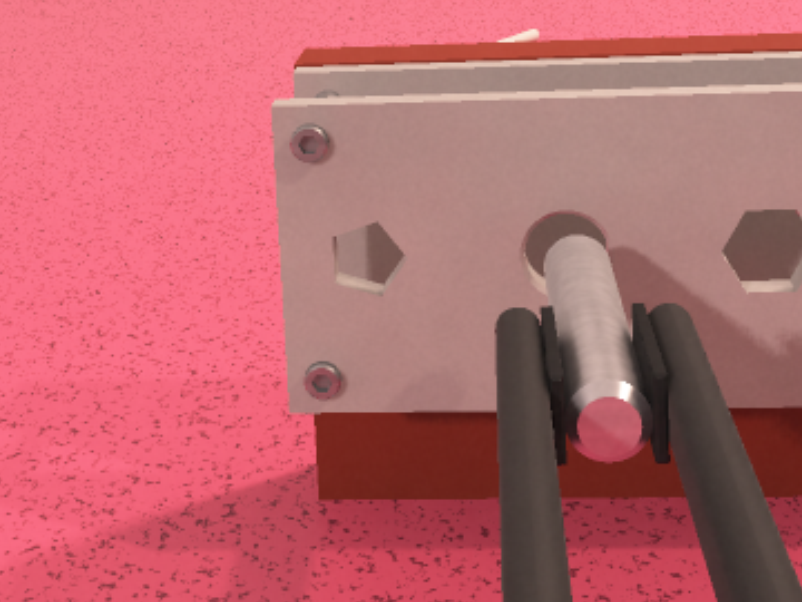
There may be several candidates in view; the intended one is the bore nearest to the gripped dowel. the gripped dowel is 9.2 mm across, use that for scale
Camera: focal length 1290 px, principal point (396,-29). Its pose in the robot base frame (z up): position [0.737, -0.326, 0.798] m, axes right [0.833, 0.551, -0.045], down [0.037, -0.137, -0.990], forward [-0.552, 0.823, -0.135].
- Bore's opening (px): (566,255)
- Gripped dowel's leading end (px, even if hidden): (576,263)
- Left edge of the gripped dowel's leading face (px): (552,267)
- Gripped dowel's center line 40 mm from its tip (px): (603,398)
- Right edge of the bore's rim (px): (608,248)
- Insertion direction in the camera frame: [0.06, -0.14, 0.99]
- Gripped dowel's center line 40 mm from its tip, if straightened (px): (603,397)
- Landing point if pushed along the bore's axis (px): (571,240)
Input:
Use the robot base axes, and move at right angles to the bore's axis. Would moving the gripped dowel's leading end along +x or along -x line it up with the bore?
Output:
-x
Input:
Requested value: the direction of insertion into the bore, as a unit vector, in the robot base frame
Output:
[-0.50, 0.87, 0.00]
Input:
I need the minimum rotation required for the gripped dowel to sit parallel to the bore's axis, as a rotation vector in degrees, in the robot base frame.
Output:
[0, 0, 0]
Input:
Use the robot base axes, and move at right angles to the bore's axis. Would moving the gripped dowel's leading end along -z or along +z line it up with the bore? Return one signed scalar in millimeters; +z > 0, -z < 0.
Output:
-2
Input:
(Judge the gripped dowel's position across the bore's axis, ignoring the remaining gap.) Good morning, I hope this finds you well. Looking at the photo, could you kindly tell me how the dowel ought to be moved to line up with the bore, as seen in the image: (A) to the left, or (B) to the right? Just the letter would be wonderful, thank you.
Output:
A
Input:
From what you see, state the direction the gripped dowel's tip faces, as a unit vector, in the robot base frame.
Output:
[-0.50, 0.87, 0.00]
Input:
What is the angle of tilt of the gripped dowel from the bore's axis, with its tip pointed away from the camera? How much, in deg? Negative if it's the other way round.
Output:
0
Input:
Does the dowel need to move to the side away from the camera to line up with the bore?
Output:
Yes
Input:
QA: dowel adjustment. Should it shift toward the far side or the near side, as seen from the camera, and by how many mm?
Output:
Far side, 2 mm
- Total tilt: 0 degrees
